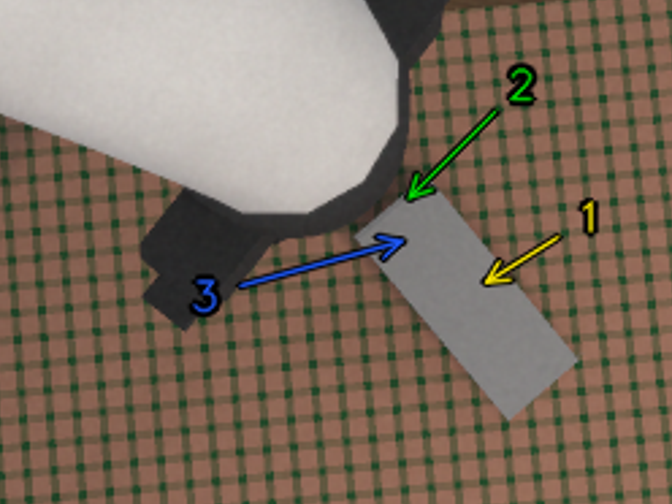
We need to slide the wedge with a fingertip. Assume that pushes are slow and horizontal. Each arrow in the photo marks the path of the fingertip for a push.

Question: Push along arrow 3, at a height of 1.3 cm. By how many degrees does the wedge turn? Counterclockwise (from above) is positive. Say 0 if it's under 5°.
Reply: -23
